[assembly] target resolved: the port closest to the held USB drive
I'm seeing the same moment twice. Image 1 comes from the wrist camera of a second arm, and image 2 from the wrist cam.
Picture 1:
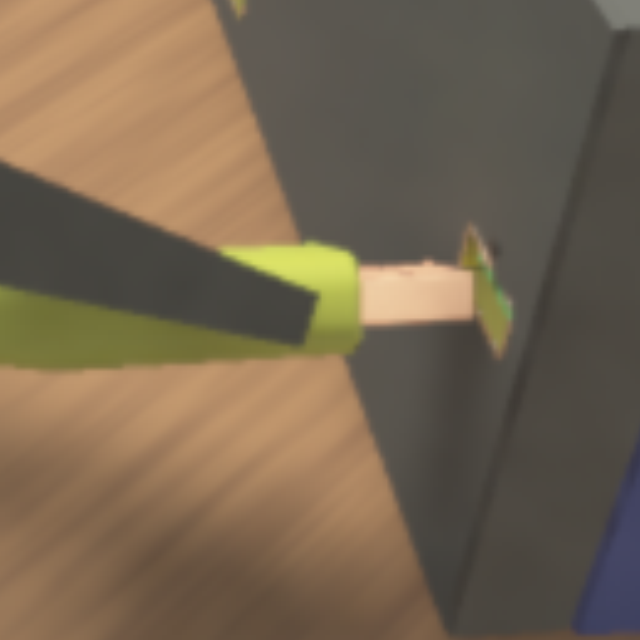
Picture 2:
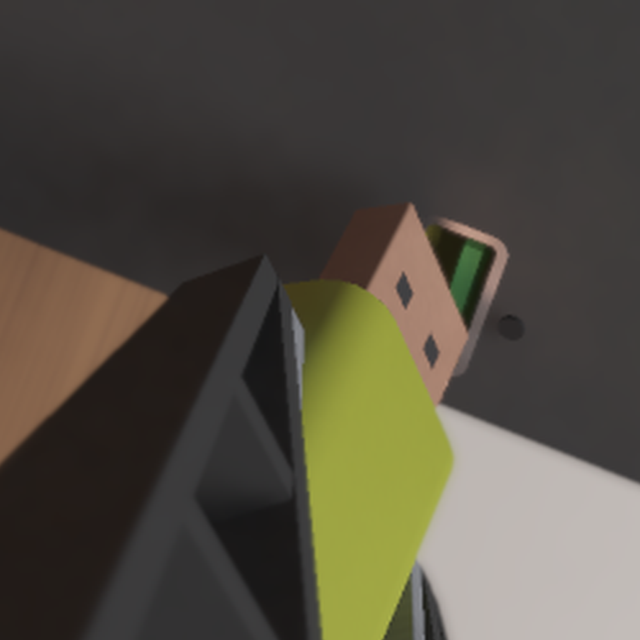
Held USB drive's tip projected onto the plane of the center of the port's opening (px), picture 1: (471, 289)

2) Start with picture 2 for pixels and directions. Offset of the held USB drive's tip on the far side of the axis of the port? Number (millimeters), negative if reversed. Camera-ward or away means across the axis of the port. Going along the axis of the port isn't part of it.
-2.7

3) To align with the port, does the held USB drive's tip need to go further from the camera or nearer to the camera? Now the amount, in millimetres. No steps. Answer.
2.7 mm further
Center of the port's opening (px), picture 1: (484, 290)
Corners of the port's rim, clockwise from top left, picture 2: (429, 220), (499, 248), (454, 370), (389, 344)
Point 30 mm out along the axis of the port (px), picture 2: (301, 602)
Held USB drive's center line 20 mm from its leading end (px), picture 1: (258, 302)

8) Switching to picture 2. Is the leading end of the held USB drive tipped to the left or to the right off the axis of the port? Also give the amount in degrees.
0 degrees

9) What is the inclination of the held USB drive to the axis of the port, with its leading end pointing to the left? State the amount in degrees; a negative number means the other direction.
0
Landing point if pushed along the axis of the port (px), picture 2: (421, 257)

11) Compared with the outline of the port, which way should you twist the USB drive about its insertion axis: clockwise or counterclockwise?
Twist it clockwise.

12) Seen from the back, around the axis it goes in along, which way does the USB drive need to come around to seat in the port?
Clockwise
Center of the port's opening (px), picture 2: (442, 298)

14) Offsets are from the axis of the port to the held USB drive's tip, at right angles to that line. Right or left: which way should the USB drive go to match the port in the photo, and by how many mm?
Right, 2.6 mm

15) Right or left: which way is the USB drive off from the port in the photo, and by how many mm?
Left, 2.6 mm
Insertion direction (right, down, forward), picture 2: [0.33, -0.70, 0.64]
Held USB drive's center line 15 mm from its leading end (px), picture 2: (344, 414)
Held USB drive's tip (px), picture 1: (453, 290)
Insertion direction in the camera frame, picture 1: [1.00, -0.06, 0.07]
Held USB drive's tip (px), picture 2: (413, 273)
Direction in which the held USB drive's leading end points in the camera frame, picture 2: [0.33, -0.70, 0.64]
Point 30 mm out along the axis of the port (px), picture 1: (185, 308)
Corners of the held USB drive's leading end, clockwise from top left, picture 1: (433, 263), (474, 273), (475, 319), (433, 306)
